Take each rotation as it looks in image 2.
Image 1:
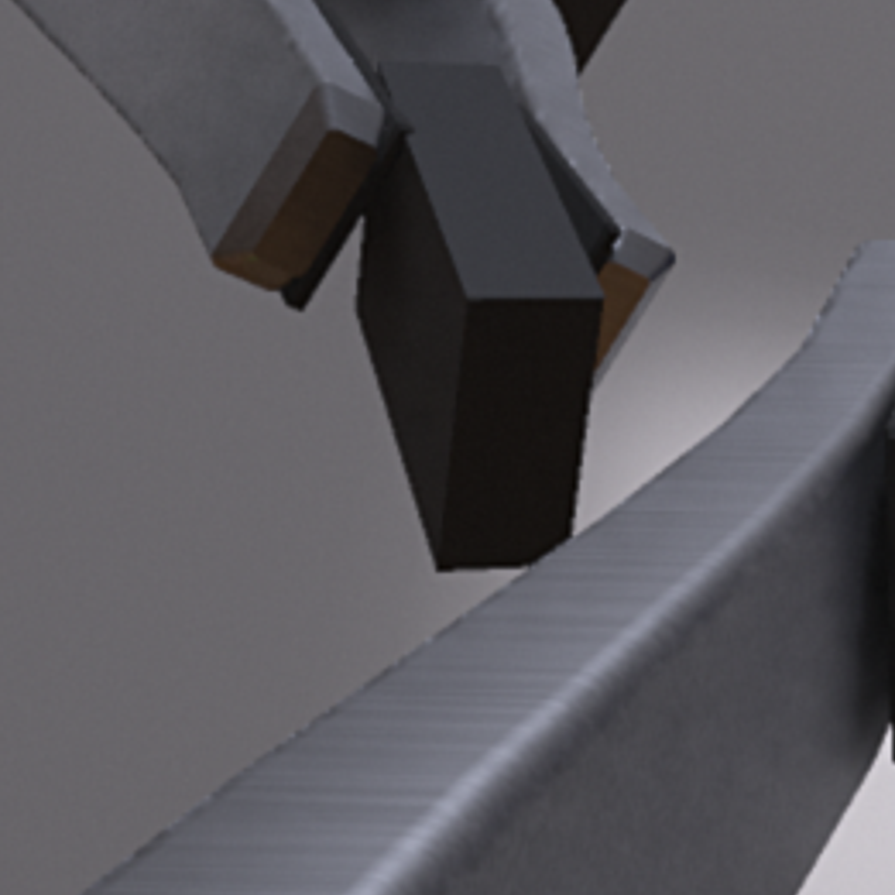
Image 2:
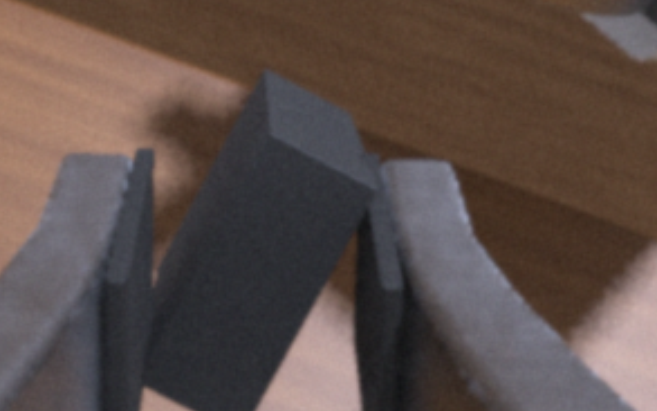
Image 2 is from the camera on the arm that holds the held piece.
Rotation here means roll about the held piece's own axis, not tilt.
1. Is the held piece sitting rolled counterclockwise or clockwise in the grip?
clockwise
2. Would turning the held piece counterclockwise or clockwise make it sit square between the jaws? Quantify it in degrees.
27 degrees counterclockwise
